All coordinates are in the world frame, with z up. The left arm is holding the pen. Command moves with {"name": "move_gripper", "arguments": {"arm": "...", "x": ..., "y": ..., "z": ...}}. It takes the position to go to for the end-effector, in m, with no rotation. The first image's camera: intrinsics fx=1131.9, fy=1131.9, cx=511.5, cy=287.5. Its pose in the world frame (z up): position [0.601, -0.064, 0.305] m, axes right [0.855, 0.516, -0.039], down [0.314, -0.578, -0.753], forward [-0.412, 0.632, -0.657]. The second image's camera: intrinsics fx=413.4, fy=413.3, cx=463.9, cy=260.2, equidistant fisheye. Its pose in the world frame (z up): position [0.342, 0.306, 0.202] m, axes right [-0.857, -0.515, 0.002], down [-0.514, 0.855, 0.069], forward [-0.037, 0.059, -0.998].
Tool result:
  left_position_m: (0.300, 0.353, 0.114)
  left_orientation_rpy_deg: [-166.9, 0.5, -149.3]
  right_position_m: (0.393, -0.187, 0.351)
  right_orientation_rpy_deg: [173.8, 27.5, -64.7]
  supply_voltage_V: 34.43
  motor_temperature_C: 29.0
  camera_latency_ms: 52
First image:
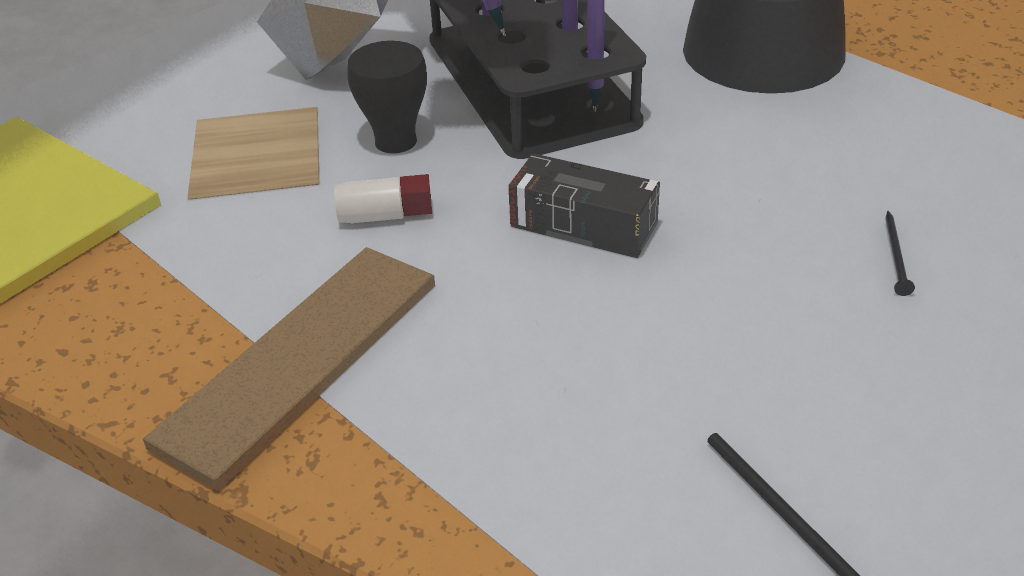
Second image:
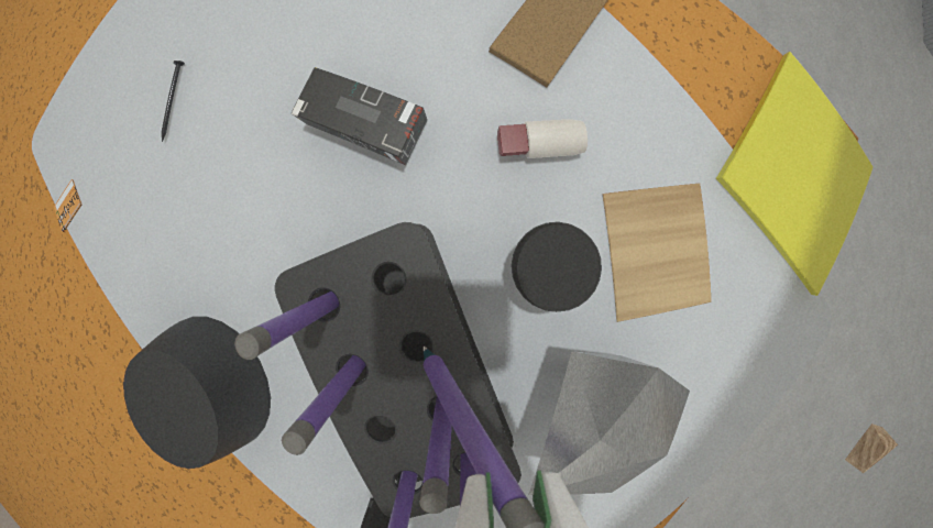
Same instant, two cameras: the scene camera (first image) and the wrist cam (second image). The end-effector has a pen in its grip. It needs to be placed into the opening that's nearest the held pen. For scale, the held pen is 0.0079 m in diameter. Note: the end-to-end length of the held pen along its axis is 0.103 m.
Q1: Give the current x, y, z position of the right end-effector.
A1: (0.393, -0.187, 0.351)
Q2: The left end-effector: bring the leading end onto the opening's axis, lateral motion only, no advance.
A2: {"name": "move_gripper", "arguments": {"arm": "left", "x": 0.303, "y": 0.355, "z": 0.114}}
